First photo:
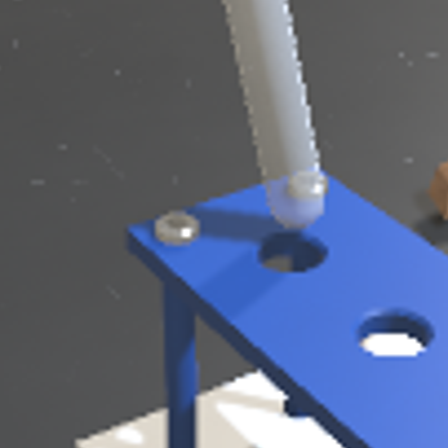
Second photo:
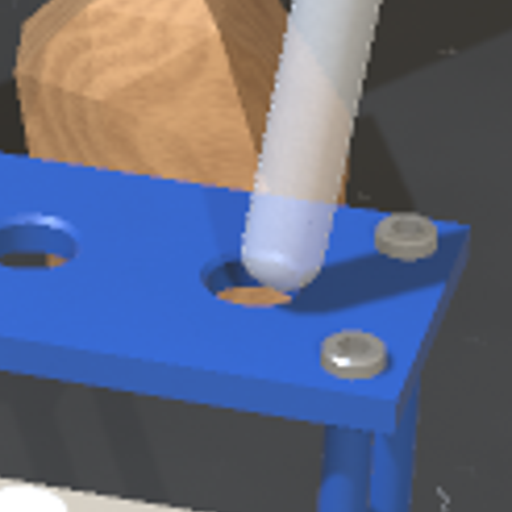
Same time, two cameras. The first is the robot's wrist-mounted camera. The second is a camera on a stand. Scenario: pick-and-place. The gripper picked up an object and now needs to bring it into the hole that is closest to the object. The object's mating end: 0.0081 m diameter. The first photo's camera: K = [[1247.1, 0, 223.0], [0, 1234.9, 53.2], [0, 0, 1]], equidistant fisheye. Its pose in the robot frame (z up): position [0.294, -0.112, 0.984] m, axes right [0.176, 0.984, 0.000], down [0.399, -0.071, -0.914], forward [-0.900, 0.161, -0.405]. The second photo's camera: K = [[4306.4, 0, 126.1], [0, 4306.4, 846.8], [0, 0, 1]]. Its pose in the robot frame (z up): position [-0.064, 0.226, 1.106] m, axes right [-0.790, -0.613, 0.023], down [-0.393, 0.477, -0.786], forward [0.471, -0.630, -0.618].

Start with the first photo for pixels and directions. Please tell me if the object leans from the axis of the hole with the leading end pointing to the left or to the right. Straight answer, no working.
Right

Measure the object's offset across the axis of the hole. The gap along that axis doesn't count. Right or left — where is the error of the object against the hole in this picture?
Right

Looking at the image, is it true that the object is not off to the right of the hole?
No

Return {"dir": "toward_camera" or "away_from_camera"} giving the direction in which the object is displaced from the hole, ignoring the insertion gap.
{"dir": "away_from_camera"}

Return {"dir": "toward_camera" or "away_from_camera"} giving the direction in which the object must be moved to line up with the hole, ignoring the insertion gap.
{"dir": "toward_camera"}
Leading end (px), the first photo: (301, 223)
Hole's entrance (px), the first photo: (290, 251)
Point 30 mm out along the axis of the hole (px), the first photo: (295, 61)
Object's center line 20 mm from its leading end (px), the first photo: (276, 102)
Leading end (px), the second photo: (275, 286)
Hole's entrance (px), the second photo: (254, 277)
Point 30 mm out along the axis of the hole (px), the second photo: (267, 2)
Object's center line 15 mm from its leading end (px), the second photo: (305, 144)
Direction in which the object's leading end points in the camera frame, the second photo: [-0.18, 0.84, 0.51]
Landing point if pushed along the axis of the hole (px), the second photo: (274, 303)
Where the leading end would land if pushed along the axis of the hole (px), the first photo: (301, 233)

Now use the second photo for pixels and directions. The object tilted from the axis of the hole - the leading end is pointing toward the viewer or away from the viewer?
Toward

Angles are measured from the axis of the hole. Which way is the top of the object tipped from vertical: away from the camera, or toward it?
away

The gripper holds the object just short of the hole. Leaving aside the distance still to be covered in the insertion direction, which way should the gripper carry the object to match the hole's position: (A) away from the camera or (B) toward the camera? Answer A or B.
A

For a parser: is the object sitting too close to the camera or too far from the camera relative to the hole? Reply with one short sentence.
It is too close to the camera.
